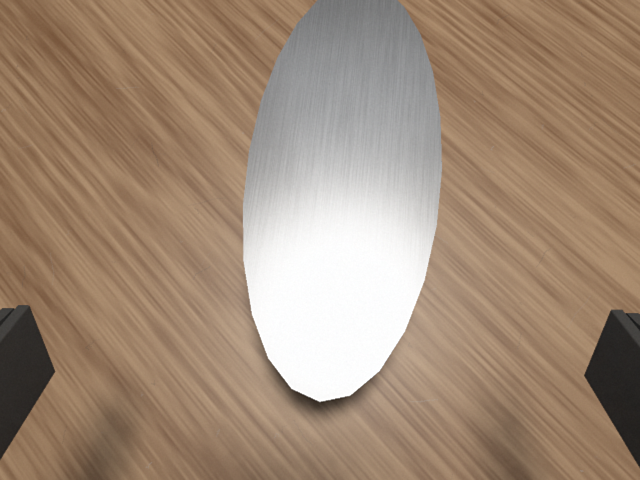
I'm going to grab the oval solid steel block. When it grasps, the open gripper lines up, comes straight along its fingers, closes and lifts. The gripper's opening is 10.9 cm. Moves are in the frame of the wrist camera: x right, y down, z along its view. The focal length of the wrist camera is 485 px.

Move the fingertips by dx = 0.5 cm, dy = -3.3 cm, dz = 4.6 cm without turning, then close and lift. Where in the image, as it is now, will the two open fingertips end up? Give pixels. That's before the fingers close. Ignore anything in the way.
(149, 195) and (522, 197)

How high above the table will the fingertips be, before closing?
3.6 cm

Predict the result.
The fingers miss it, and close on air.
